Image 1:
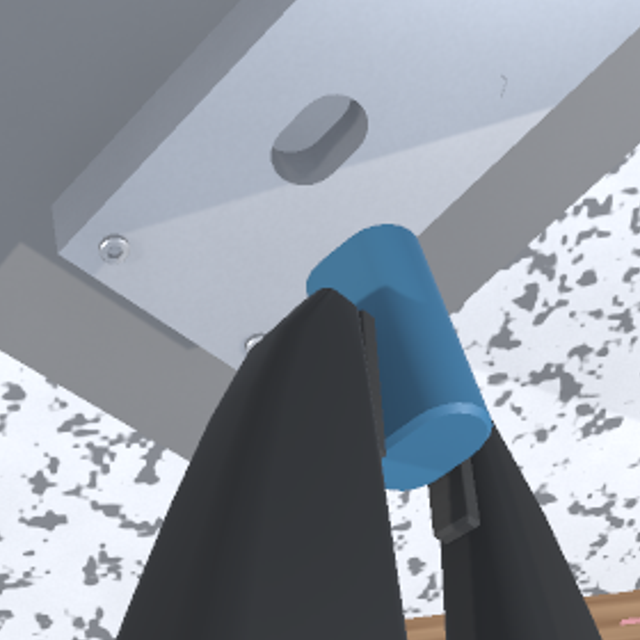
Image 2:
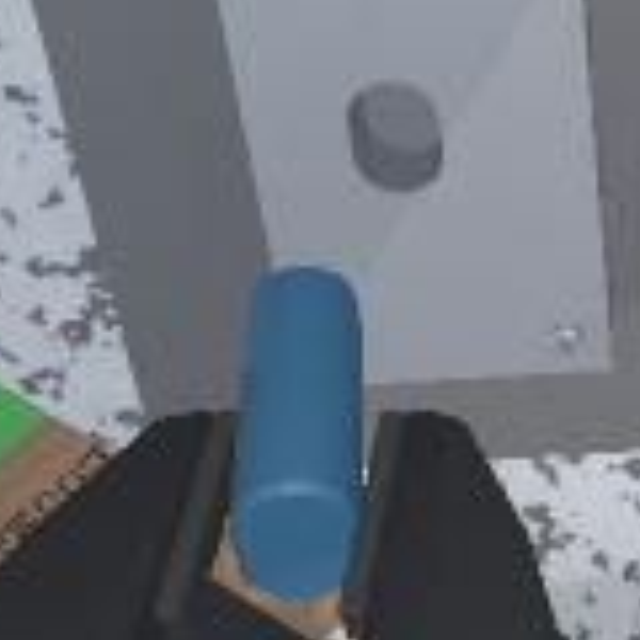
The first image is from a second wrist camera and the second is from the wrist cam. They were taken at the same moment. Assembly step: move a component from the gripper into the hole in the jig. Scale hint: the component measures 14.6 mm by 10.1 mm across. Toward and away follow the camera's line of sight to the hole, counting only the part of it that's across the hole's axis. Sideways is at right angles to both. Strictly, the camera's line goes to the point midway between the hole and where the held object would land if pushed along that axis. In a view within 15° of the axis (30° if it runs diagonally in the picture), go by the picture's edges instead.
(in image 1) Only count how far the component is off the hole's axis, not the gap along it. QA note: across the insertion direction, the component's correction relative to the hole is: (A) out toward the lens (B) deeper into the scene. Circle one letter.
B

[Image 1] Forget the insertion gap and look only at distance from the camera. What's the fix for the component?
Move it away from the camera.

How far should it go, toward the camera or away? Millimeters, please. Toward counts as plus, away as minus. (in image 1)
-3.7 mm

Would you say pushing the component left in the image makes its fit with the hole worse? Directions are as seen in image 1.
Yes

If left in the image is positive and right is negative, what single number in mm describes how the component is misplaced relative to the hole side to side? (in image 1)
+1.5 mm

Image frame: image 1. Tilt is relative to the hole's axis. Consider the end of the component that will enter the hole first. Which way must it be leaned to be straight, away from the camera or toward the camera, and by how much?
Away from the camera, 9°

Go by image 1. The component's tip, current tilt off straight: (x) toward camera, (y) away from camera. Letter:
x
